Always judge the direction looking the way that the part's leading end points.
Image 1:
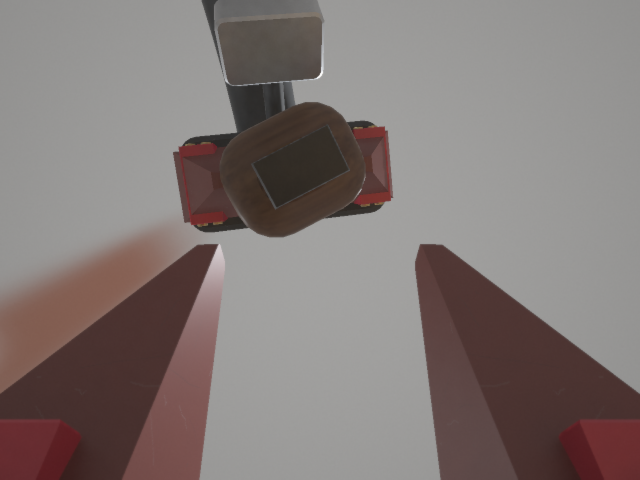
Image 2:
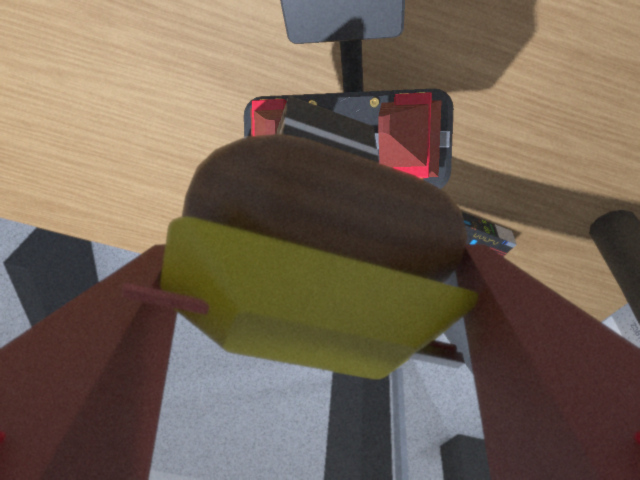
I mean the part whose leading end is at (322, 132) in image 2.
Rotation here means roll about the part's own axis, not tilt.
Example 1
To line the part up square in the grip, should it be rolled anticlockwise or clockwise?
Anticlockwise
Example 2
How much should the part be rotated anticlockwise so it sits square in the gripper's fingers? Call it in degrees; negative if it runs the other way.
21
